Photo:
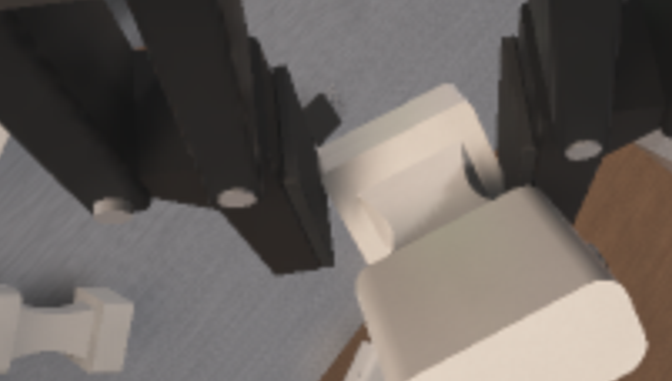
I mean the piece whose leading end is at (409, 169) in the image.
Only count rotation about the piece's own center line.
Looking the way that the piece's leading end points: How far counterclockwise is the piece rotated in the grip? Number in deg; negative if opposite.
+18
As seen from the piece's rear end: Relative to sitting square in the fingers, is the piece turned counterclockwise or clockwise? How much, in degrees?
18 degrees counterclockwise
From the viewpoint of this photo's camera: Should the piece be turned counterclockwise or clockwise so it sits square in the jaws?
clockwise
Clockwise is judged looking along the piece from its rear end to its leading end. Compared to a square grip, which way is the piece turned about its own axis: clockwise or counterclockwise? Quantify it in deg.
18 degrees counterclockwise
